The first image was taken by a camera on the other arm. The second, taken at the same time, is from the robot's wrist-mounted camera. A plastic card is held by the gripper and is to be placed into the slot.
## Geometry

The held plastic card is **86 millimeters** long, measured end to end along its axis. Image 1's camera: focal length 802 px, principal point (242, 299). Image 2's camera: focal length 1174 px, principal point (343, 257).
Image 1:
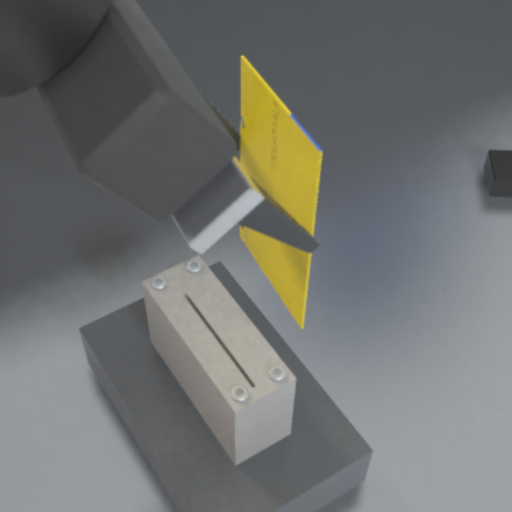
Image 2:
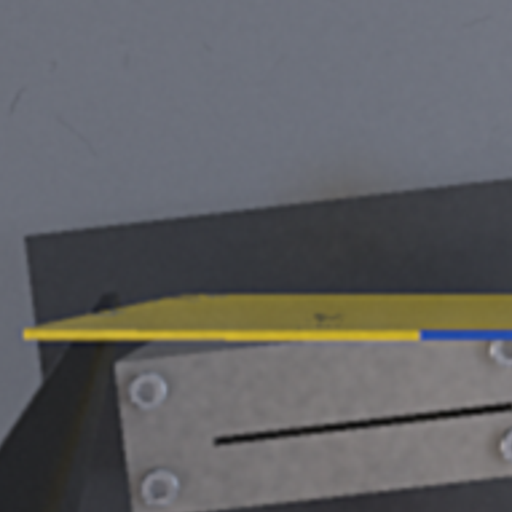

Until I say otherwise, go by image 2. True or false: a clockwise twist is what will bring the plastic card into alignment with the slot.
False
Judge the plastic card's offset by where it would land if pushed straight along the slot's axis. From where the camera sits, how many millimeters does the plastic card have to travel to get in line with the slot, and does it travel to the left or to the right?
2.3 mm, to the right
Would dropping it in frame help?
Yes
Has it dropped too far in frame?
No
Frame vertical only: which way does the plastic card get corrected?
Toward the bottom
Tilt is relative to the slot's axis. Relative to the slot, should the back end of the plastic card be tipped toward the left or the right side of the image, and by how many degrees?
Toward the right side, 2 degrees
